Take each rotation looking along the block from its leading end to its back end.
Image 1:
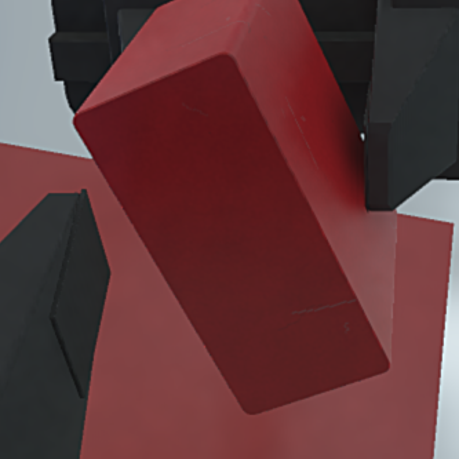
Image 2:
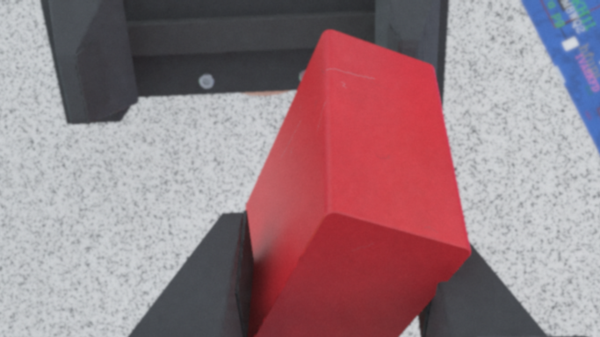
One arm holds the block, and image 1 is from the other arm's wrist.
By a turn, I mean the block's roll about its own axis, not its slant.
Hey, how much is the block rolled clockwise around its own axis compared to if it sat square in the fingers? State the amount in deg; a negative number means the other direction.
-22.9
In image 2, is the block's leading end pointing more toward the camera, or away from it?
Away
